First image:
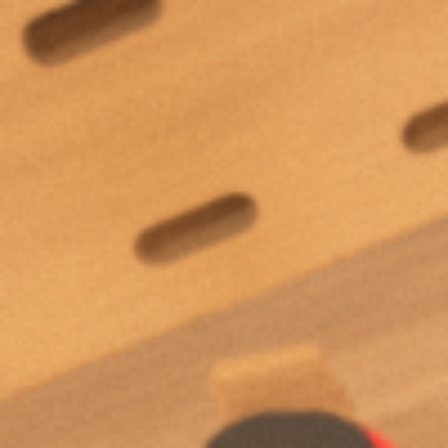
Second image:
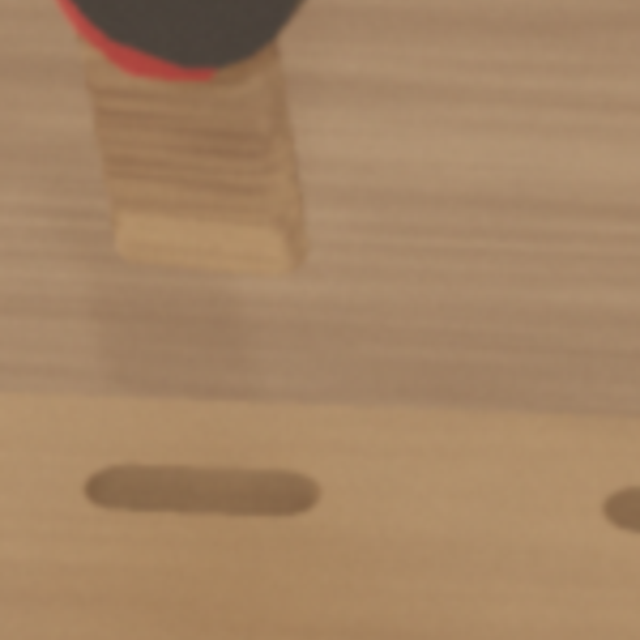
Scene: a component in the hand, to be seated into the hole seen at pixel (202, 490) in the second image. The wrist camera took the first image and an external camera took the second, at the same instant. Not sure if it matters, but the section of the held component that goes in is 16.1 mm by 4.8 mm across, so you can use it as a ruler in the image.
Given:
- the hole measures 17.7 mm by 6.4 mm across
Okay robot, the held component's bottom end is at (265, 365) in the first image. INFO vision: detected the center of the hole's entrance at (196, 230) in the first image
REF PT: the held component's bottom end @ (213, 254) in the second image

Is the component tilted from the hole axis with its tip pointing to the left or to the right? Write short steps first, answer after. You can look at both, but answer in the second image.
Tip at (213, 254)
10 mm back along its center line: (193, 138)
If it were straight, that would be at (207, 137)
The difference has a component of 14.1 px to the left
At about 13.37 px/mm, that's 14.1 / 13.37 = 1.1 mm
Its tail end leans asin(1.1 / 10) = 6° that way, so its tip points to the right
Final answer: Right
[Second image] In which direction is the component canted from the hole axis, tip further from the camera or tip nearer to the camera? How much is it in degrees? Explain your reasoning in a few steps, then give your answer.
If it were straight, the component would be seen about 61° from end-on
It's seen about 62° from end-on
Its tail end leans 62 - 61 = 1° further from the camera, so its tip points nearer to the camera
Final answer: Nearer, 1°
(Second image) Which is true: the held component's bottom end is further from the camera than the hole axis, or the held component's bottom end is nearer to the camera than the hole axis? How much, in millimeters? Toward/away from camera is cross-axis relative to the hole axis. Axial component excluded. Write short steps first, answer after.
The second image: tip at (213, 254), hole at (202, 490)
The first image: tip at (265, 365), hole at (196, 230)
Let g be the gap along the axis, d the offset away from the second image's camera, and s the offset to the right in the second image
s ≈ 1.7 mm
In the second image it looks 17.9 mm out along the axis: 0.84 g + 0.54 d = 17.9
In the first image it looks 19.7 mm out along the axis: 0.5 g + 0.81 d + 0.31 s = 19.7
Solving: g = 10.1 mm, d = 17.4 mm
Final answer: Further, 17.4 mm
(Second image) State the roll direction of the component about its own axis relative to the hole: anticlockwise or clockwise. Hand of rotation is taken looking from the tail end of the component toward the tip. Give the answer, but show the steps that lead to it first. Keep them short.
Across its tip, its midline runs from (125, 246) to (302, 262)
Matched to the hole, that would run from (117, 260) to (310, 248)
So it's rolled about 17° clockwise
Final answer: Clockwise
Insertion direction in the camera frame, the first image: [-0.20, -0.58, 0.79]
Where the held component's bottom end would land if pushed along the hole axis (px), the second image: (218, 367)
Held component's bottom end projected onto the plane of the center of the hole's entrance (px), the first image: (253, 324)
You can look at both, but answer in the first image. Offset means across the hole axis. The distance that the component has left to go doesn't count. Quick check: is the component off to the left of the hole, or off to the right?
It's off to the right.
